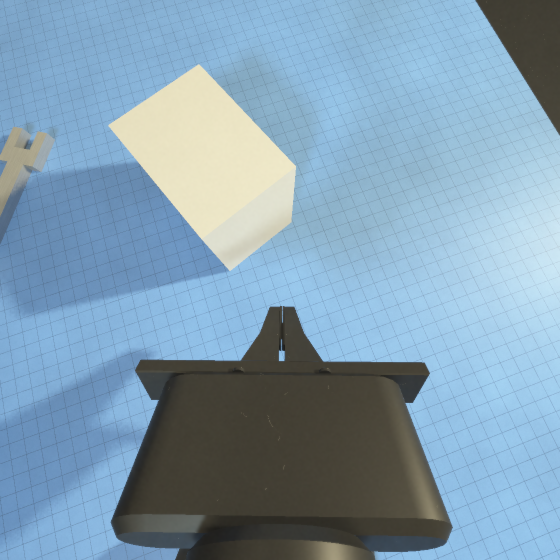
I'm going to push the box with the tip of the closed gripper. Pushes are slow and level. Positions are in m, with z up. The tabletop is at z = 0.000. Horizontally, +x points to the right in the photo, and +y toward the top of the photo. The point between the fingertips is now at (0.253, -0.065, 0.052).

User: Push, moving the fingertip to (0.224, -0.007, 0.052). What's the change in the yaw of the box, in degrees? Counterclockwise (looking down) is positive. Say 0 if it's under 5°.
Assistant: 0
